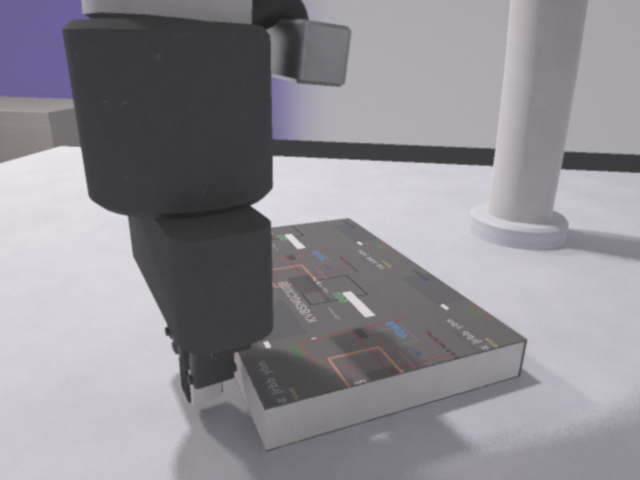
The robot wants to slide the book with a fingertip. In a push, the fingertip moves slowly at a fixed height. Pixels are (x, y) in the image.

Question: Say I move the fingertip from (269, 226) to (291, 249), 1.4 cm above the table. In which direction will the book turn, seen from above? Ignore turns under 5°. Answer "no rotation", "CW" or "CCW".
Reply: no rotation
